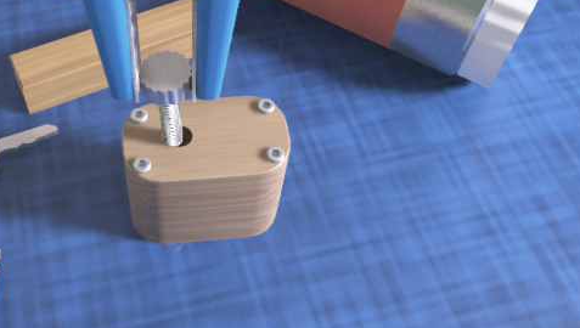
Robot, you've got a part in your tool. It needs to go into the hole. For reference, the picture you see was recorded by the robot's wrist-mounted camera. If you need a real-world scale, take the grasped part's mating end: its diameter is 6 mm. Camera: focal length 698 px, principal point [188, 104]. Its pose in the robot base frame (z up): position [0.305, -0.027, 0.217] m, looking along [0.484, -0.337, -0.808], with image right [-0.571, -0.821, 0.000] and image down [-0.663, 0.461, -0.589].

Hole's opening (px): [180, 136]
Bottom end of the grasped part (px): [172, 138]
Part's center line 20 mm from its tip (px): [168, 98]
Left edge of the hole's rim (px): [167, 136]
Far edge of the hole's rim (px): [179, 125]
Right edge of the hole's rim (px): [192, 135]

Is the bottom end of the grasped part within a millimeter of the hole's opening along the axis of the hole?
Yes
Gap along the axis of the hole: 0.3 mm
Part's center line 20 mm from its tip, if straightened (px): [171, 99]
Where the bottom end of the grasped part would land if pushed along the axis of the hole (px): [172, 139]

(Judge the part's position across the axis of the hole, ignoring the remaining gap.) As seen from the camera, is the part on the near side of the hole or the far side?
near

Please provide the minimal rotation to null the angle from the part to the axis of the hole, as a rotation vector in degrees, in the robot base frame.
[2, -2, 0]

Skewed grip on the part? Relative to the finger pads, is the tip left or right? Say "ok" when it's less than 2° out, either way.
Right

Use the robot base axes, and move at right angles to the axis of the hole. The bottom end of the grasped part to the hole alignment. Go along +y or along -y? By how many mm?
2.4 mm -y

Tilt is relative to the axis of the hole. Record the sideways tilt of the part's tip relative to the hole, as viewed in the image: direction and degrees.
Right, 3°

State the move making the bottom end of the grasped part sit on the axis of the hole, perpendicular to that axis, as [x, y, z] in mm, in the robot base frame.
[-0.3, -2.4, 0.0]
